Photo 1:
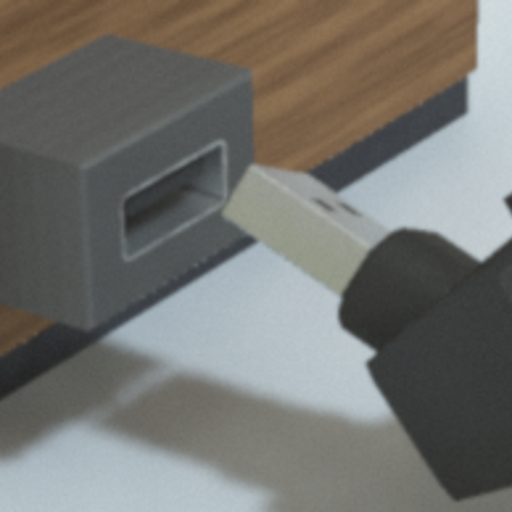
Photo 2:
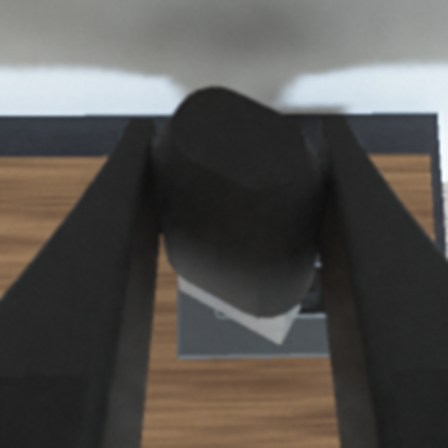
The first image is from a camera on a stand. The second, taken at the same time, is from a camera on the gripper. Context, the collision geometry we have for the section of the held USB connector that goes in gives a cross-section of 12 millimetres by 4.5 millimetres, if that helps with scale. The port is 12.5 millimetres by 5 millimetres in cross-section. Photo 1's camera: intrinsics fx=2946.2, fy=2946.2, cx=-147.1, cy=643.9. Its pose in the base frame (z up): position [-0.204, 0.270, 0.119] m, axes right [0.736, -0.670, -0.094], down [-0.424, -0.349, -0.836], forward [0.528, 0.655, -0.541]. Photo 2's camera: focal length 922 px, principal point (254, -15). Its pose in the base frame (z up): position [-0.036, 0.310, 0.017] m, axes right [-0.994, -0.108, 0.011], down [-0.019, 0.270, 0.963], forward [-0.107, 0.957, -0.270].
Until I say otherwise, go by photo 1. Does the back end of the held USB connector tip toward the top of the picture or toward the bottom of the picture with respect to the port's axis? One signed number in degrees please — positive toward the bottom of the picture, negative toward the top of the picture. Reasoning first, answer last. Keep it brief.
Tip at (263, 193)
10 mm back along its center line: (364, 262)
If it were straight, that would be at (371, 222)
The difference has a component of 40.5 px toward the bottom of the picture
At about 13.42 px/mm, that's 40.5 / 13.42 = 3.0 mm
Its back end leans asin(3.0 / 10) = 17° that way, so its tip points toward the top of the picture
Final answer: 17
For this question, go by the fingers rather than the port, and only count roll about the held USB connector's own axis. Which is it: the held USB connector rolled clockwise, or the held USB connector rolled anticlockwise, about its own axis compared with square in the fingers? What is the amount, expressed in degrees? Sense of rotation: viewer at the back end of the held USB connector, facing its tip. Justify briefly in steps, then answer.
Across its tip, its midline runs from (248, 217) to (278, 167)
Square in the fingers, that would run from (255, 215) to (271, 170)
So it's rolled about 29° clockwise
Final answer: Clockwise, 29°
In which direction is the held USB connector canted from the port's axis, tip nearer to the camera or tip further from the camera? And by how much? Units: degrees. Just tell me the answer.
Nearer, 12°
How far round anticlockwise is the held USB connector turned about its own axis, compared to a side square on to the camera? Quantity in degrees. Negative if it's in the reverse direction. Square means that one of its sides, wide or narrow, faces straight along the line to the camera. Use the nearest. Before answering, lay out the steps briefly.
Across its tip, its midline runs from (248, 217) to (278, 167)
Square to the camera, that would run from (246, 217) to (280, 168)
So it's rolled about 9° anticlockwise
Final answer: 9
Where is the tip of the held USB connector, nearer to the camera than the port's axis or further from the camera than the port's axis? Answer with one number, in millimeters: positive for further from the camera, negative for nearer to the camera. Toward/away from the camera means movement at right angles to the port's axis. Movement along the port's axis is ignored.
3.2
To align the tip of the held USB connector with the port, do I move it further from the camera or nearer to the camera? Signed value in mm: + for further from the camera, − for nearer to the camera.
-3.2
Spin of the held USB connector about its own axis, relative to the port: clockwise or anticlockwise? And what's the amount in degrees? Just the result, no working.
Clockwise, 29°
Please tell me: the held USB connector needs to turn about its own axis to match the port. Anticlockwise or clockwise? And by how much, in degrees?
Anticlockwise, 29°
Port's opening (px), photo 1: (174, 200)
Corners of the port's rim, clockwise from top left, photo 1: (122, 199), (222, 141), (224, 200), (125, 259)
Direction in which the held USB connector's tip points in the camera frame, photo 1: [-0.72, -0.59, 0.37]
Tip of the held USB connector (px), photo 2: (239, 297)
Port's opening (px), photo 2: (274, 290)
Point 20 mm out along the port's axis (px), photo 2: (286, 301)
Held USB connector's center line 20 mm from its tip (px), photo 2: (238, 222)
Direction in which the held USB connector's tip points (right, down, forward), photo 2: [-0.01, 0.60, 0.80]
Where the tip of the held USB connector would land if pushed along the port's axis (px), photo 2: (238, 295)
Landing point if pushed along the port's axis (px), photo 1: (205, 177)
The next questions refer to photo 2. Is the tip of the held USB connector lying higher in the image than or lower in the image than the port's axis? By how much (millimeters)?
Lower, 0.4 mm
